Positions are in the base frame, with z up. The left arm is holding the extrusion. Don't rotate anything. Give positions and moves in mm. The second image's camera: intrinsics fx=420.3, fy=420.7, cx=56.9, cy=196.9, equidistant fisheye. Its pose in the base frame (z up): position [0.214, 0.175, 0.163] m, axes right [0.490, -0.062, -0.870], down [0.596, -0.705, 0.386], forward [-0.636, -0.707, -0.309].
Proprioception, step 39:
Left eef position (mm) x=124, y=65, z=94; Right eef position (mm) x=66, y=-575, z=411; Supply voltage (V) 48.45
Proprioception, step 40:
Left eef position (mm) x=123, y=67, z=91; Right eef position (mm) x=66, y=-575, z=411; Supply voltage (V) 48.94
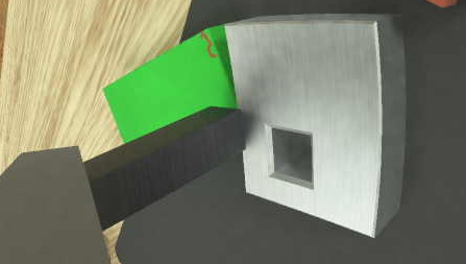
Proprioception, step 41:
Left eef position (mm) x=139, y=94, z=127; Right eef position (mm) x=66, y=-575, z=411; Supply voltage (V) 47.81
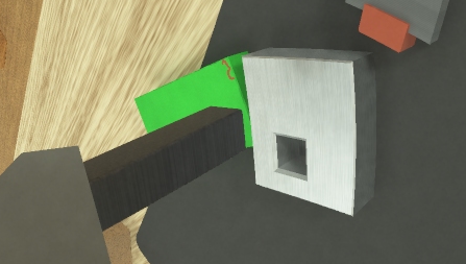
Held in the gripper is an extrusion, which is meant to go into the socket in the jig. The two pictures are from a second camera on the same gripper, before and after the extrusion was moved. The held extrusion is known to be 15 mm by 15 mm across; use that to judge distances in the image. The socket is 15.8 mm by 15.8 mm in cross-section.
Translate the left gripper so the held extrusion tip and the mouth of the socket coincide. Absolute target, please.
x=149, y=72, z=90

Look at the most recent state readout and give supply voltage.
47.81 V
